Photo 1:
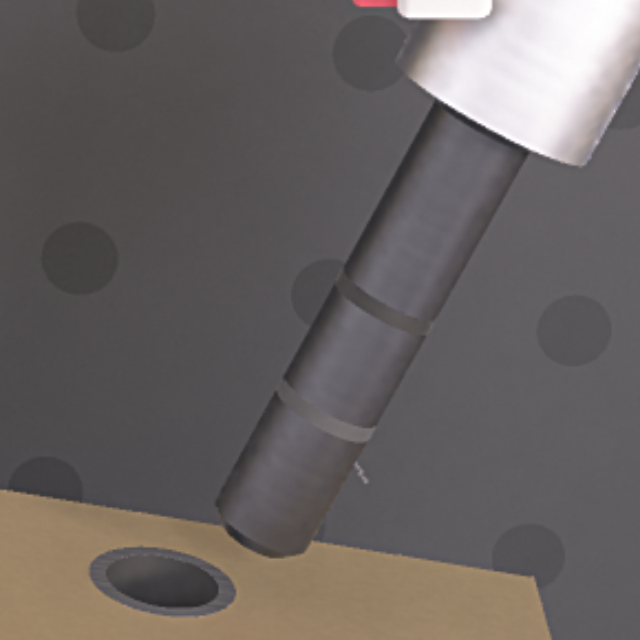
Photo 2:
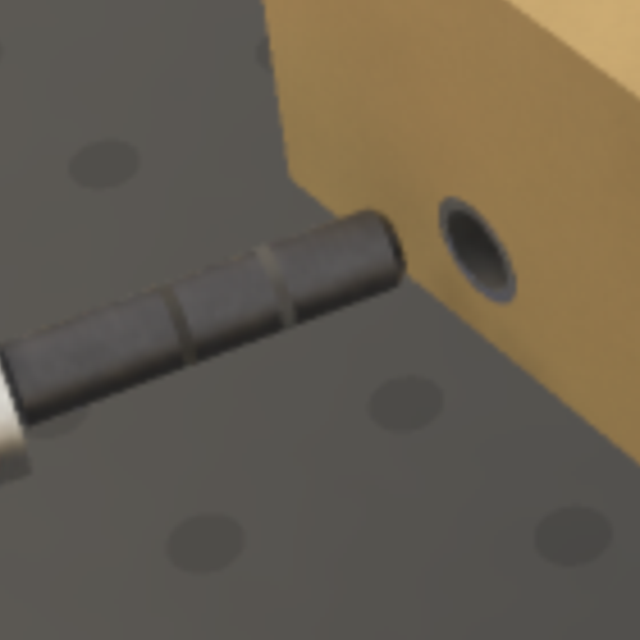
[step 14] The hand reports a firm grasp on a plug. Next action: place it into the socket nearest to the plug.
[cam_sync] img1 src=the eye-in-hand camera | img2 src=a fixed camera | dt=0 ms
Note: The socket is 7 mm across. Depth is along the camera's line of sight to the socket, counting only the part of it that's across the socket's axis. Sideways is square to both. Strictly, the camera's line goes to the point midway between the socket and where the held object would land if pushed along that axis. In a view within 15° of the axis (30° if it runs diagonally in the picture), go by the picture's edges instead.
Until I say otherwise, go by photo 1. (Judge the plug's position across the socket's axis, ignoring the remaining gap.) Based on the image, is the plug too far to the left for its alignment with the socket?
No

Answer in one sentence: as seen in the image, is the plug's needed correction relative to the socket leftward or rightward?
Its needed correction is leftward.

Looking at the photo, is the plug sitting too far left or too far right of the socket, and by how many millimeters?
Too far right, 5 mm

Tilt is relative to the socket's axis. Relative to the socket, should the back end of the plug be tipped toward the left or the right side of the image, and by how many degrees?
Toward the left side, 17 degrees

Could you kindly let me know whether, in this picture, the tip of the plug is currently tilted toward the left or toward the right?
The tip is tilted toward the left.

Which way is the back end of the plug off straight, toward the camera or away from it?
Away from the camera, by 3°.

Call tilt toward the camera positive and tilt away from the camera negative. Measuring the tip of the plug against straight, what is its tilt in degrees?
+3°

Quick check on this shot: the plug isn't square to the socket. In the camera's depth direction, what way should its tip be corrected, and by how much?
Away from the camera, 3°
